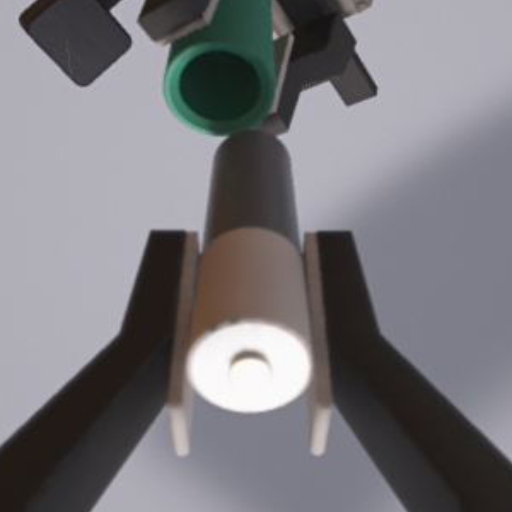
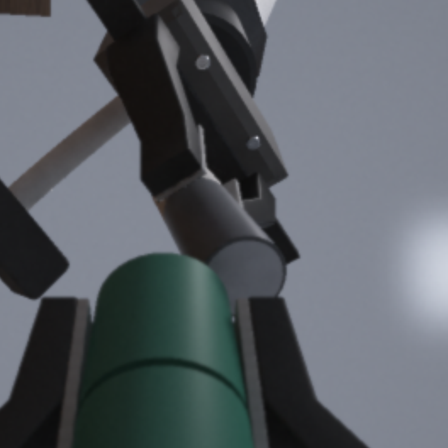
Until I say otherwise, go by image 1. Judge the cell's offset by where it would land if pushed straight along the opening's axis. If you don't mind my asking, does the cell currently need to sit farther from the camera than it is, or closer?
closer

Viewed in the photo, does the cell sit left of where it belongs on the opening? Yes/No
No

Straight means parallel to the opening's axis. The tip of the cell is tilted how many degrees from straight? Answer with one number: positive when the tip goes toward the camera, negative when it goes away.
-12°

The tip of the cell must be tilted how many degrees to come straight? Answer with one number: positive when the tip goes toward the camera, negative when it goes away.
+12°
